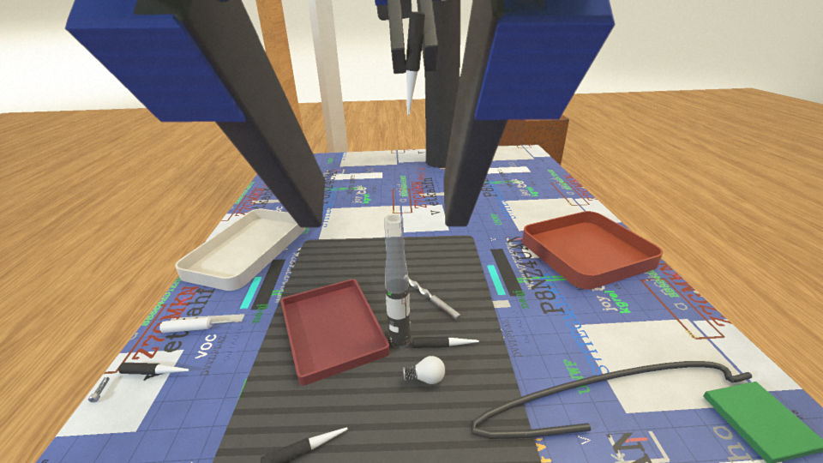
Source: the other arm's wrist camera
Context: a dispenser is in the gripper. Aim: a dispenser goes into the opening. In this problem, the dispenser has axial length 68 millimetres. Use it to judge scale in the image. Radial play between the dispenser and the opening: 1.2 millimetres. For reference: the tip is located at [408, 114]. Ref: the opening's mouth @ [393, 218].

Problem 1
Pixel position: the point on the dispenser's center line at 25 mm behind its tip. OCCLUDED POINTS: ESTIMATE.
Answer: [411, 79]

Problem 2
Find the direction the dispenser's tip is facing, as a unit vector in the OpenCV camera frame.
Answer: [-0.10, 0.89, 0.44]

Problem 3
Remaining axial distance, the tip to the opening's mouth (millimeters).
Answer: 87.5 mm

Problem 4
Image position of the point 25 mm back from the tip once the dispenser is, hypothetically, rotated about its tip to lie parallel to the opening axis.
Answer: [407, 79]

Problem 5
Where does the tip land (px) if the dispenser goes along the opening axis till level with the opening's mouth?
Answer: [410, 215]

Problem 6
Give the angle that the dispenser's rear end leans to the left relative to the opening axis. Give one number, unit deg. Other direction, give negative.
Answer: -6.9

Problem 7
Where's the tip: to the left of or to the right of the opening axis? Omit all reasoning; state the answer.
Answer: Right

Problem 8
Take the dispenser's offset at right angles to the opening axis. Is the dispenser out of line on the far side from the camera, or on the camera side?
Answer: On the far side from the camera, 4.6 mm.

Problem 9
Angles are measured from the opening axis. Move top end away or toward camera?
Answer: toward

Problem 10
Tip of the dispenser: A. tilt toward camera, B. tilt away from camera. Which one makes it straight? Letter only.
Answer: B

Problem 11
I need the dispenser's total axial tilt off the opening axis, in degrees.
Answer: 8.0
